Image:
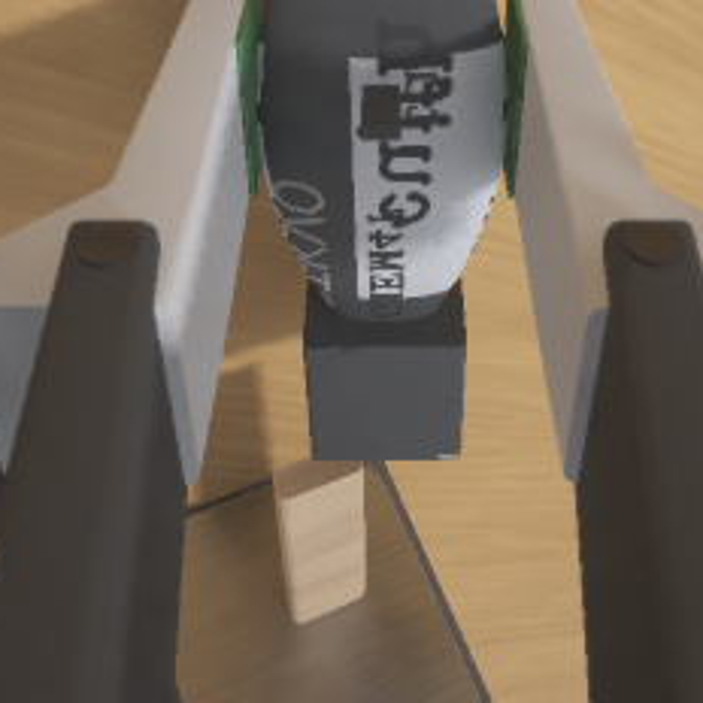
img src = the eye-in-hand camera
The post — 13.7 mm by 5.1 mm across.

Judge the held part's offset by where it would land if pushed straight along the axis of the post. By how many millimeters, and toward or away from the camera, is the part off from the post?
4.3 mm away from the camera.
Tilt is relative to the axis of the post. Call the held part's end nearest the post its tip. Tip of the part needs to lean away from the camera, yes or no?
Yes
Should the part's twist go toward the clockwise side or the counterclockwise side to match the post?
counterclockwise
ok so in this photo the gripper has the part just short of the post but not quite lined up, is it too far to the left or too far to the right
too far to the right
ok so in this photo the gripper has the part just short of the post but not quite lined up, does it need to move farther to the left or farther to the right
farther to the left
